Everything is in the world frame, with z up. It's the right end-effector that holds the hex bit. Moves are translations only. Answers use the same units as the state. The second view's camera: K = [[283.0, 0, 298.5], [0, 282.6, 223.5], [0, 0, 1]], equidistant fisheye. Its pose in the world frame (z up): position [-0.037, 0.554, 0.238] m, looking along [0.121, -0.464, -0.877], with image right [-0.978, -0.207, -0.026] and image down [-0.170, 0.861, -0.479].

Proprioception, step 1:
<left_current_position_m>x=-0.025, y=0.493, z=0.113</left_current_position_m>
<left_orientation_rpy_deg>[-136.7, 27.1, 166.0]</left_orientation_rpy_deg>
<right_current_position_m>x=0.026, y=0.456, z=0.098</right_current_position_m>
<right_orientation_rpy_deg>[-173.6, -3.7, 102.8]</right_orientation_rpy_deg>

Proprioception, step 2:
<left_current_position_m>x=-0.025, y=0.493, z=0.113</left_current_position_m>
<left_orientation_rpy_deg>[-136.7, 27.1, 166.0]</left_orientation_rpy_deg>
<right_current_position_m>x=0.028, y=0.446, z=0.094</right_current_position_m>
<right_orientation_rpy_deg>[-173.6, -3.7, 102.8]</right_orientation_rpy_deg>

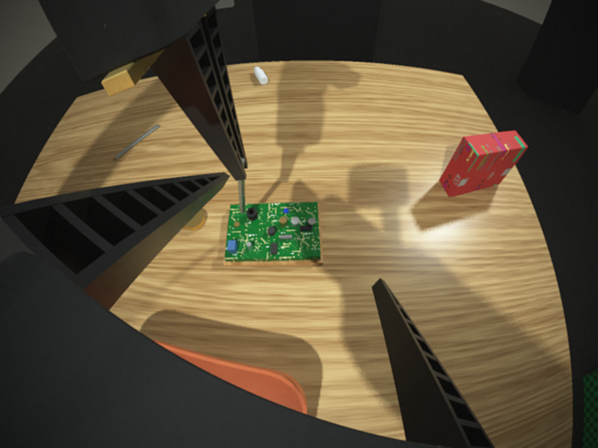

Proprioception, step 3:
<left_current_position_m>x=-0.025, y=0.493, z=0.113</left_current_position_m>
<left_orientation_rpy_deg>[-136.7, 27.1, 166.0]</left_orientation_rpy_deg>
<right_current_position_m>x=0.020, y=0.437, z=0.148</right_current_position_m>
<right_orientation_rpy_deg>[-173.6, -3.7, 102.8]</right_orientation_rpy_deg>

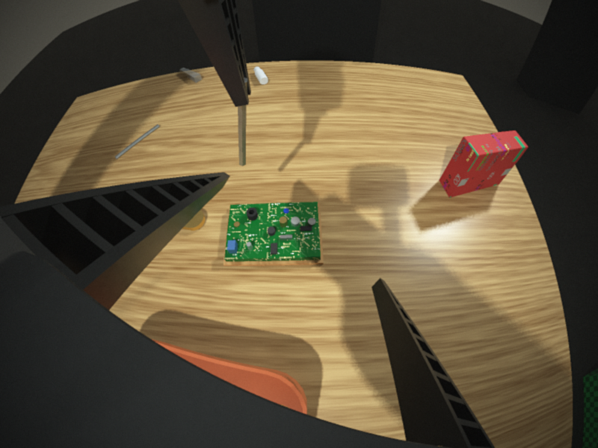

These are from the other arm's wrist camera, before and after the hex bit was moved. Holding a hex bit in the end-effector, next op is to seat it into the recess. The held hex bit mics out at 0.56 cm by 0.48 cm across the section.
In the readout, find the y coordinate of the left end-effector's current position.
0.493
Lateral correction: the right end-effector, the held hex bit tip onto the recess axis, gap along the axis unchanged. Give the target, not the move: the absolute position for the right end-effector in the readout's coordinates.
x=0.025, y=0.438, z=0.148
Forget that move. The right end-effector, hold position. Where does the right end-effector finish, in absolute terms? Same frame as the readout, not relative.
x=0.020, y=0.437, z=0.148
